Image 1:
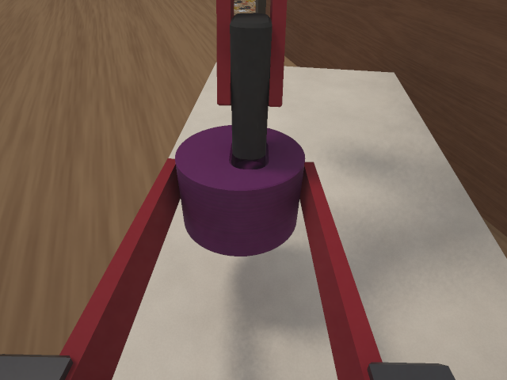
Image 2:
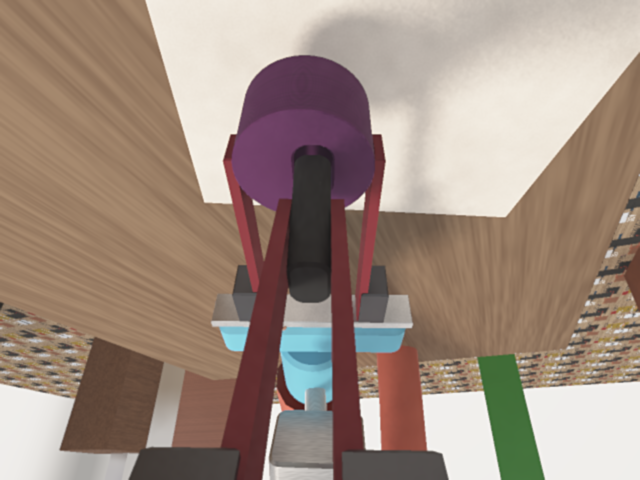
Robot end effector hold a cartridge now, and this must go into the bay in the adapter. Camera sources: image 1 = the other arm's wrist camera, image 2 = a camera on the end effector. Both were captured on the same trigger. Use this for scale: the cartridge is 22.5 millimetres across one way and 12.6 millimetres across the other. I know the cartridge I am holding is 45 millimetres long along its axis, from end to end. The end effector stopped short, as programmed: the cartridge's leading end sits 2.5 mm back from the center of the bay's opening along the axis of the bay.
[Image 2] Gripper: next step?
It's lined up and straight, so push it straight in.
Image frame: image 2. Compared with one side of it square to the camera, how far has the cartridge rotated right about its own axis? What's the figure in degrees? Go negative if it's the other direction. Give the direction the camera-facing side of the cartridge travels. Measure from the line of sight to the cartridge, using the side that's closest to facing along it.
-3
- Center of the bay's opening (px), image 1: (249, 152)
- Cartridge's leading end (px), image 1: (249, 147)
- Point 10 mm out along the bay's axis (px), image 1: (249, 129)
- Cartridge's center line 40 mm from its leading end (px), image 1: (251, 36)
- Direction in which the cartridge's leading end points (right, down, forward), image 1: [-0.02, 0.81, 0.59]
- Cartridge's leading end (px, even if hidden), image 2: (313, 176)
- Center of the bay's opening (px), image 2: (313, 172)
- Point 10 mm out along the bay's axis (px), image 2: (312, 192)
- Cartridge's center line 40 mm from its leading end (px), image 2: (309, 270)
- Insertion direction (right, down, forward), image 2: [0.01, -0.80, 0.60]
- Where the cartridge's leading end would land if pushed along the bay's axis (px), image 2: (313, 172)
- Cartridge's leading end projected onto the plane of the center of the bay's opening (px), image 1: (249, 152)
